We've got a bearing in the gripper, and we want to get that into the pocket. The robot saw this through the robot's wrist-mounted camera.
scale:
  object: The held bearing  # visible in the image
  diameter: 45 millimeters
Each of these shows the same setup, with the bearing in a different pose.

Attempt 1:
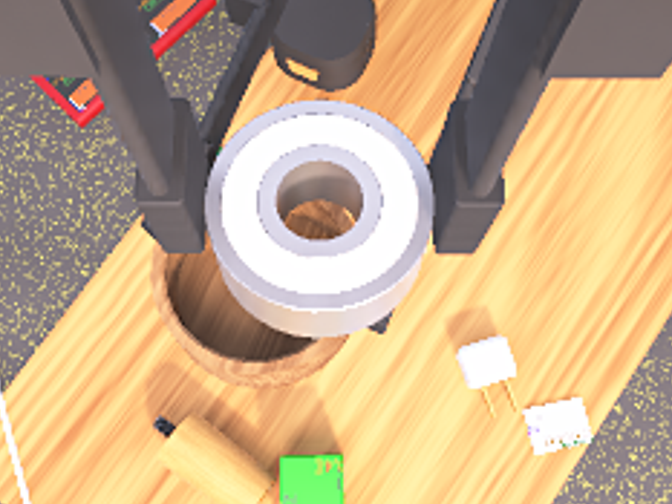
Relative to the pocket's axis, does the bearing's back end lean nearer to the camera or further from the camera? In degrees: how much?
Further, 2°
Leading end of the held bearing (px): (319, 236)
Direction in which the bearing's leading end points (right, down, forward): [0.00, 0.36, 0.93]
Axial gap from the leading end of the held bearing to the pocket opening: 24.2 mm

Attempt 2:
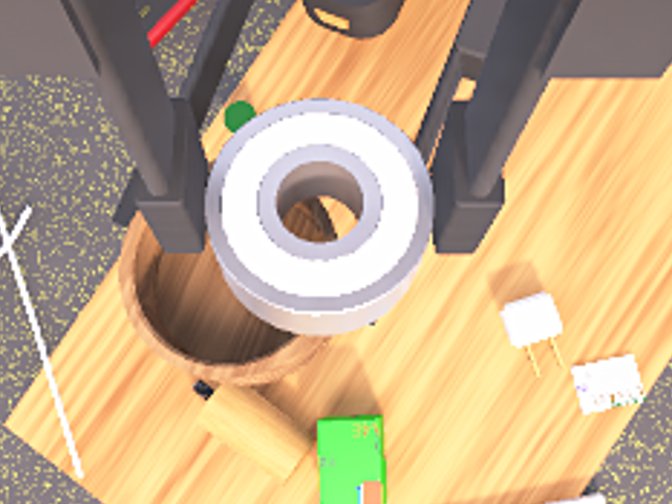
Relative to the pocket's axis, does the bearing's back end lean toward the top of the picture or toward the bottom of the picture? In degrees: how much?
Up, 4°
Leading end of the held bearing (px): (319, 233)
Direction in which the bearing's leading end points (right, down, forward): [0.00, 0.31, 0.95]
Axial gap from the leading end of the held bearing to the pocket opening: 11.4 mm

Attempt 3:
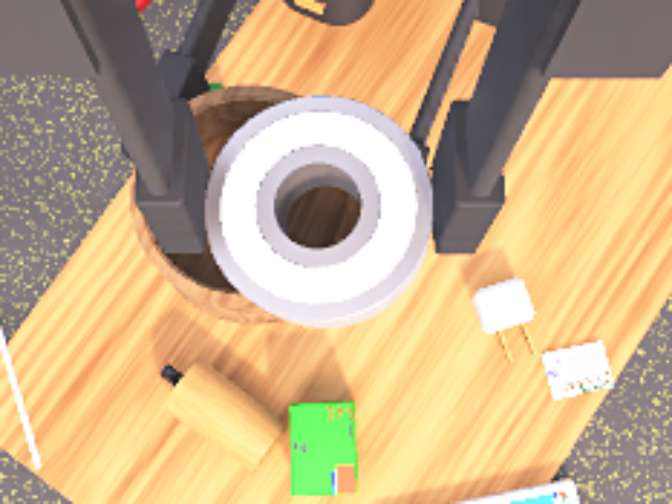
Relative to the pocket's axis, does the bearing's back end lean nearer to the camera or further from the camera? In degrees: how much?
Nearer, 5°
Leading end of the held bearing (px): (325, 224)
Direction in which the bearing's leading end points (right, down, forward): [0.09, 0.16, 0.98]
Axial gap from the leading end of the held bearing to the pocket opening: 2.9 mm

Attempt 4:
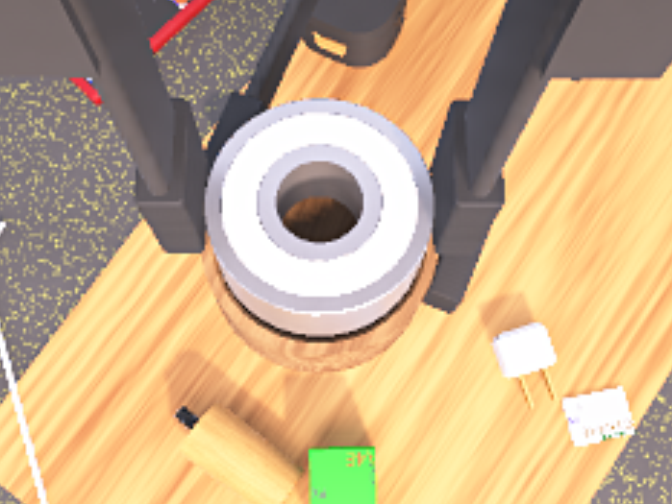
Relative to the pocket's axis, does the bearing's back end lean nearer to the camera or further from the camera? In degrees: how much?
0°
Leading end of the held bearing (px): (319, 233)
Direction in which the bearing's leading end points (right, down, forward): [0.00, 0.31, 0.95]
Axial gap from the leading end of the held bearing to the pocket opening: 2.2 mm

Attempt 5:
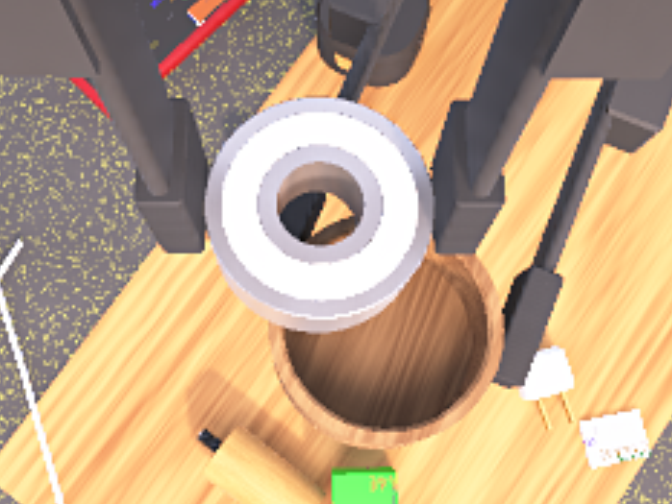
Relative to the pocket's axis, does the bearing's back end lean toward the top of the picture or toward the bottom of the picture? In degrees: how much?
Down, 2°
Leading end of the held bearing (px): (316, 229)
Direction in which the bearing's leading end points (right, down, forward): [-0.04, 0.24, 0.97]
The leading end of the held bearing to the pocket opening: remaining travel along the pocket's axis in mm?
Hard to tell when looking along the axis: roughly 6 to 25 mm. A side view would help.

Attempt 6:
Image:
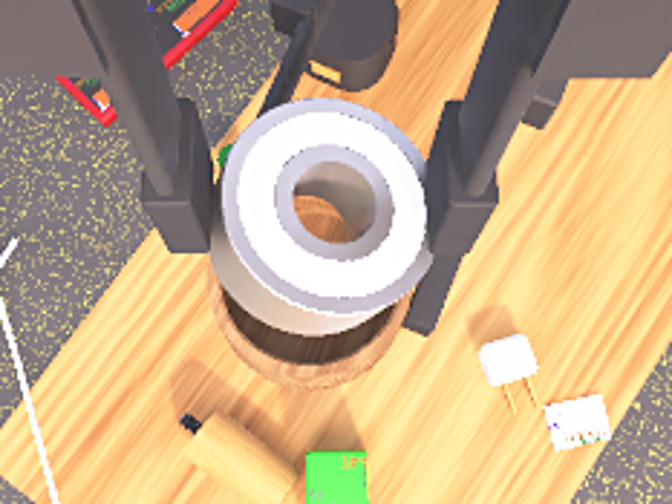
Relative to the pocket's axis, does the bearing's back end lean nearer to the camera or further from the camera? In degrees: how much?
Nearer, 1°
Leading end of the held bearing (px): (308, 232)
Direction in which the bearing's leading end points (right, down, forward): [-0.28, 0.29, 0.92]
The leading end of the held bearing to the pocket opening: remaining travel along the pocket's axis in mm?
Hard to tell from this far: roughly 28 to 49 mm. A closer look would help.

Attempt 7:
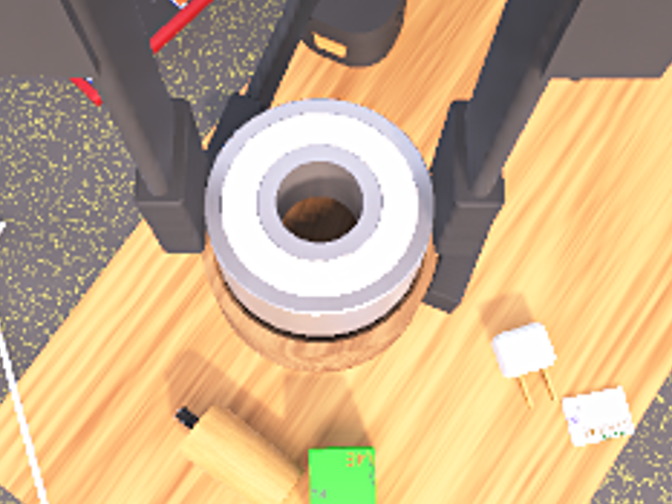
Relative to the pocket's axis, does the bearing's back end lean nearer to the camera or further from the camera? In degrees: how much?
0°
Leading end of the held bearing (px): (319, 233)
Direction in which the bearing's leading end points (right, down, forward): [0.00, 0.31, 0.95]
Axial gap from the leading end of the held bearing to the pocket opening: 2.7 mm

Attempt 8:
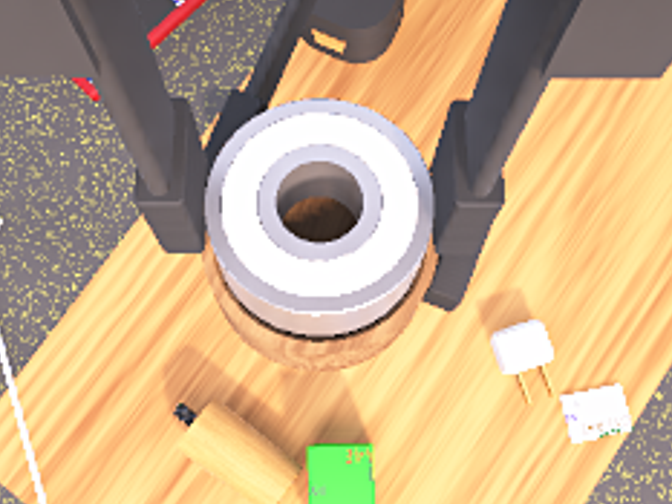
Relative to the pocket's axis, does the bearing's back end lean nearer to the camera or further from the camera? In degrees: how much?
0°
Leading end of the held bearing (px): (319, 233)
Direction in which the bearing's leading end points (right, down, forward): [0.00, 0.31, 0.95]
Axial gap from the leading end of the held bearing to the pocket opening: 1.6 mm
